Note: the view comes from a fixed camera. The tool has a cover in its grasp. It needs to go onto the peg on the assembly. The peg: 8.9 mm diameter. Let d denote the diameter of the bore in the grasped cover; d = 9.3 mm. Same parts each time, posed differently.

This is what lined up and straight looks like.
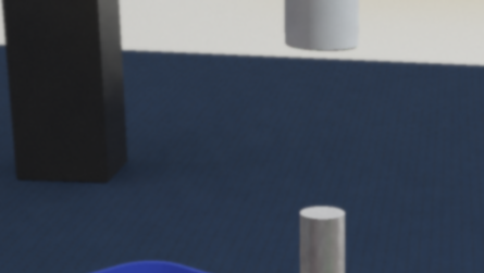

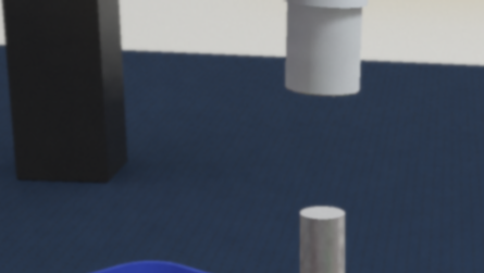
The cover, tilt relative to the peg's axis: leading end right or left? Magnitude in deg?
2 deg left

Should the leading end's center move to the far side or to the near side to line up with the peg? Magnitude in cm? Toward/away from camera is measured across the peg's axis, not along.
0.39 cm to the far side

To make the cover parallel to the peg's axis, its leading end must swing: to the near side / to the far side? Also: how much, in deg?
1 deg to the far side

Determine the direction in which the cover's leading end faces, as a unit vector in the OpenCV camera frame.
[-0.09, 0.94, 0.32]

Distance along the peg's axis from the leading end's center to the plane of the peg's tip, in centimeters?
2.57 cm

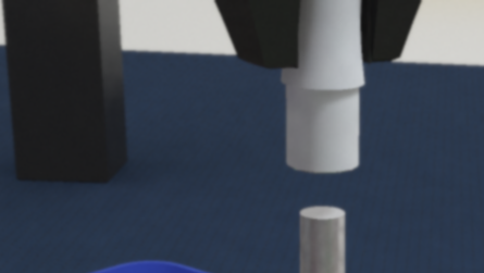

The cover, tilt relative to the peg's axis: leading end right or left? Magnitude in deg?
0 deg

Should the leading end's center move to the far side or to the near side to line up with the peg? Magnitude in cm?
0.00 cm

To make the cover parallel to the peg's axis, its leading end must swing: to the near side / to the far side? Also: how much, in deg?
0 deg

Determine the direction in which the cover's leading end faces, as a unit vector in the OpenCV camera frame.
[-0.06, 0.94, 0.34]

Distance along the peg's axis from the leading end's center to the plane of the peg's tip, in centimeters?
0.99 cm

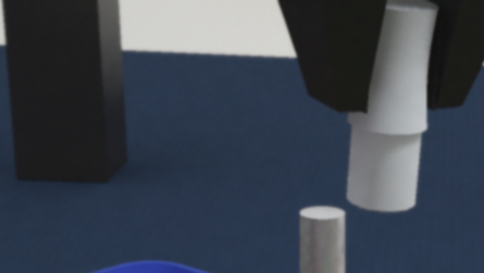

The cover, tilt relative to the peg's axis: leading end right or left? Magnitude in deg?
4 deg left

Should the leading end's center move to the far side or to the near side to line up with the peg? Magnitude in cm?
0.68 cm to the near side

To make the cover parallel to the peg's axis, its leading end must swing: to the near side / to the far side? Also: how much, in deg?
2 deg to the near side

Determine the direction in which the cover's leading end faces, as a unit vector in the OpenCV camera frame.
[-0.13, 0.92, 0.37]

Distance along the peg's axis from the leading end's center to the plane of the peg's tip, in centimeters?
0.07 cm

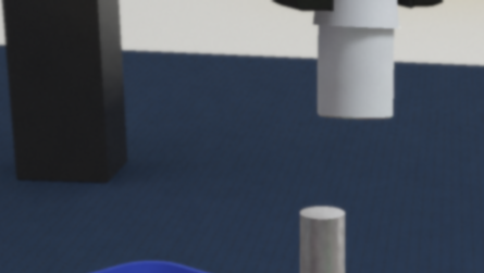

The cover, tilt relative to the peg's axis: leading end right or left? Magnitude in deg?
1 deg left

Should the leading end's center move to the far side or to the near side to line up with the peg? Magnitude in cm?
1.20 cm to the far side

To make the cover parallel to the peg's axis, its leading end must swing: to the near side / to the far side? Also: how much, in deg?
8 deg to the far side

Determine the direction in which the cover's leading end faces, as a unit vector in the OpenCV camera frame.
[-0.04, 0.98, 0.21]

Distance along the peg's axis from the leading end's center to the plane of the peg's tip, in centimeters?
2.24 cm

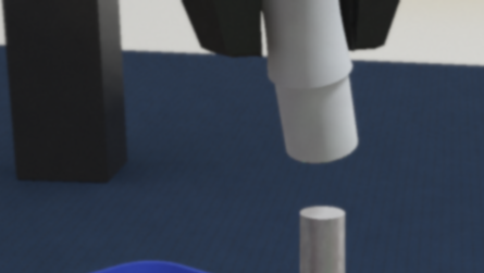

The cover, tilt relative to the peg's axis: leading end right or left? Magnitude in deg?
8 deg right

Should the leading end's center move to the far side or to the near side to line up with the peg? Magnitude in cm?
0.02 cm to the far side

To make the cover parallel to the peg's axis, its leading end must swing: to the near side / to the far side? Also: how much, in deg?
15 deg to the near side

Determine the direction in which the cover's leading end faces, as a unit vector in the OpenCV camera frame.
[0.04, 0.81, 0.58]

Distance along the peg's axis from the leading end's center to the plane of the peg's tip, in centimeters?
1.36 cm

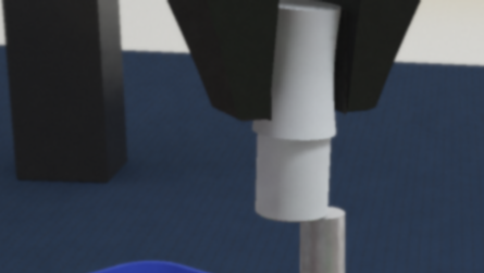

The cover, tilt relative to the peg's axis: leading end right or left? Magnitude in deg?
2 deg left

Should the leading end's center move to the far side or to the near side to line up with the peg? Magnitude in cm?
0.17 cm to the far side

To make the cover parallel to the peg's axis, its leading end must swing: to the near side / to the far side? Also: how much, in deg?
1 deg to the far side

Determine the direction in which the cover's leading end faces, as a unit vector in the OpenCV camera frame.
[-0.09, 0.94, 0.32]

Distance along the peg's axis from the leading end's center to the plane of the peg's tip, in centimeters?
0.05 cm

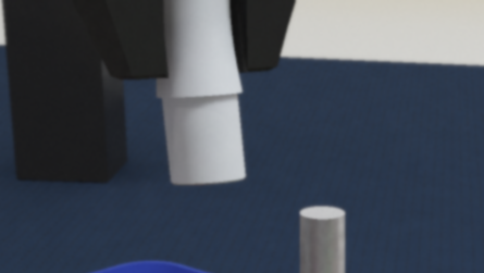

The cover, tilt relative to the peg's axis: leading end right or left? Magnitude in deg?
4 deg right

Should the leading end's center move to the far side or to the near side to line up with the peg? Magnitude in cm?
0.34 cm to the far side

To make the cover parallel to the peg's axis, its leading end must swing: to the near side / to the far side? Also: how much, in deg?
9 deg to the far side

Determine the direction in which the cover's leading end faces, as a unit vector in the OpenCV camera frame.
[0.05, 0.98, 0.21]

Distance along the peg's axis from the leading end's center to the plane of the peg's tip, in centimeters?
0.75 cm
